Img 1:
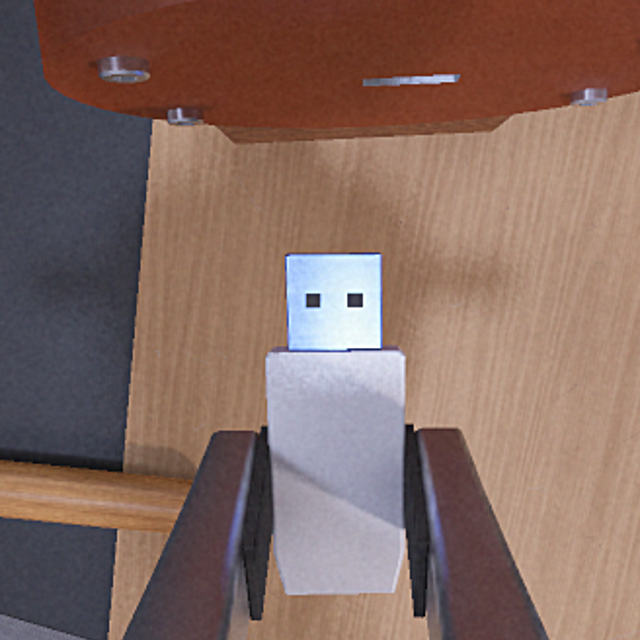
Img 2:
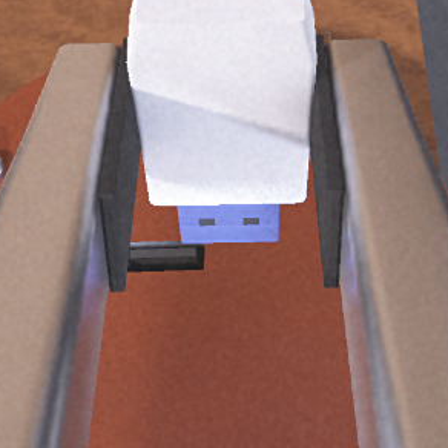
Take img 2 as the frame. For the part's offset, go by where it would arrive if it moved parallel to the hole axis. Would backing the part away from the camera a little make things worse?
No
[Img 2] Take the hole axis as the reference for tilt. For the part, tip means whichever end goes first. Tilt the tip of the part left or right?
Right
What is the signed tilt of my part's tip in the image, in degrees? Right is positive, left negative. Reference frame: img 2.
-2.1°
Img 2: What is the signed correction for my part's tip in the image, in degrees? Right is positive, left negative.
2.1°
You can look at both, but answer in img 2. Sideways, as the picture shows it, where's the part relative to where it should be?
Too far right
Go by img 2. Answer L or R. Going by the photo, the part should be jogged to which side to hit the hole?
L
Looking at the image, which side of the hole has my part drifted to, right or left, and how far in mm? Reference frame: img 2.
Right, 9.6 mm
